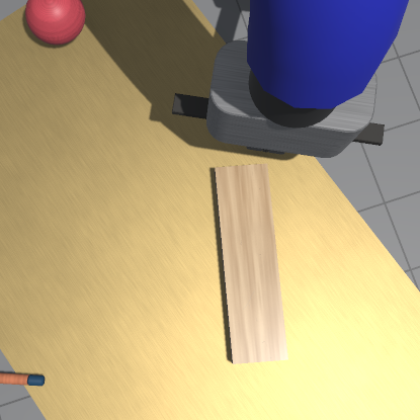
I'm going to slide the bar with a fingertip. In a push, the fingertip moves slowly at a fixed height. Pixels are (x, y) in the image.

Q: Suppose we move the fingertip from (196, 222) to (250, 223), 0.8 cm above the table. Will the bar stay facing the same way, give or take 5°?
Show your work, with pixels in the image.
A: In the image, it goes mostly right.
The center of mass is at (249, 261).
The push's line passes above the center of mass.
Pushing right, above the center of mass, turns it clockwise.
Answer: No.
